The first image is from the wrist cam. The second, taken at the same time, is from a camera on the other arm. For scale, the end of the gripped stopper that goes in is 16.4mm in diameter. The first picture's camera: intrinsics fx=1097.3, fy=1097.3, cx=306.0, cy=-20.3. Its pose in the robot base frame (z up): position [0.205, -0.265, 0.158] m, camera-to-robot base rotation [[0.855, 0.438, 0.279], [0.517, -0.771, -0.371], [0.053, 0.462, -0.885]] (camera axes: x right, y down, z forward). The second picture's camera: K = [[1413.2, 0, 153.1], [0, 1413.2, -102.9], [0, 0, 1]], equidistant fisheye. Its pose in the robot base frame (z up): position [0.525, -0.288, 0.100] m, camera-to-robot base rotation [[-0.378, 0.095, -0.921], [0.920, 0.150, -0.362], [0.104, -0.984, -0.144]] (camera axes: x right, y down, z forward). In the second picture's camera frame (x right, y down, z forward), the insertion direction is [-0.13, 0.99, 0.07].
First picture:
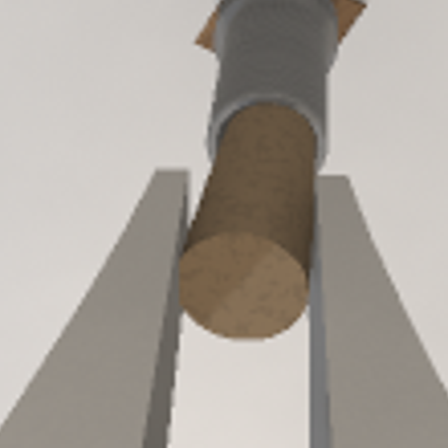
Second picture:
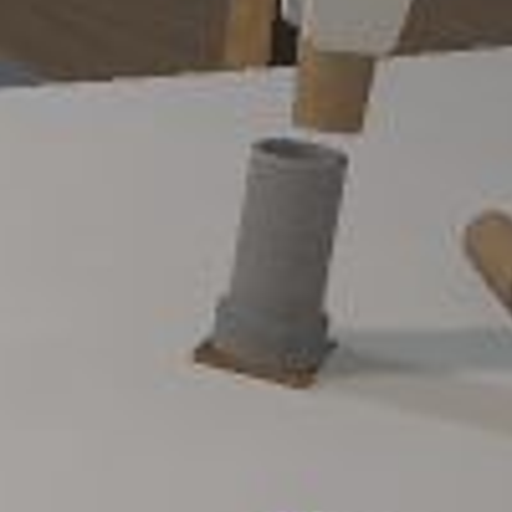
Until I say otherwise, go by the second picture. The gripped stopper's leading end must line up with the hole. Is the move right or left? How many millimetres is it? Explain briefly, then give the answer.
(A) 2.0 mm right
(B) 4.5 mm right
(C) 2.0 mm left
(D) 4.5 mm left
Tip at (326, 127), hole at (300, 151)
Gap along the axis ≈ 5.6 mm
Pushed straight in, it lands at (322, 153)
Its miss has a component of 22.2 px right
Scale that way ≈ 4.95 px/mm
Offset = 22.2 / 4.95 = 4.5 mm
Answer: D
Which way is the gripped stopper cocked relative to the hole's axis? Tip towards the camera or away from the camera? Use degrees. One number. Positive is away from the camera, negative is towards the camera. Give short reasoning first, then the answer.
If it were straight, the gripped stopper would be seen about 78° from end-on
It's seen about 82° from end-on
Its back end leans 82 - 78 = 4° away from the camera, so its tip points towards the camera
Answer: -4
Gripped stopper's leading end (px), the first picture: (270, 143)
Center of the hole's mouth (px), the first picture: (266, 146)
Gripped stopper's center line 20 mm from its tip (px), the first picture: (254, 222)
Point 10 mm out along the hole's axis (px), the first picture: (263, 183)
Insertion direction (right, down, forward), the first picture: [0.02, -0.42, 0.91]
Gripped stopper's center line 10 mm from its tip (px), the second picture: (333, 78)
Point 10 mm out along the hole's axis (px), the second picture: (307, 103)
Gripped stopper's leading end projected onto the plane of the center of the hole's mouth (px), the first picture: (272, 123)
